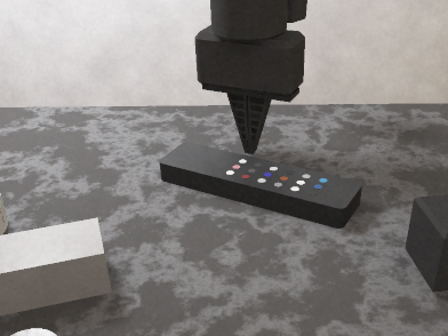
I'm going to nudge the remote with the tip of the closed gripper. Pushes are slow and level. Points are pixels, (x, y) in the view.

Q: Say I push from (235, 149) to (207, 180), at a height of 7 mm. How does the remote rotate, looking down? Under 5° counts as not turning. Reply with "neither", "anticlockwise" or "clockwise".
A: anticlockwise
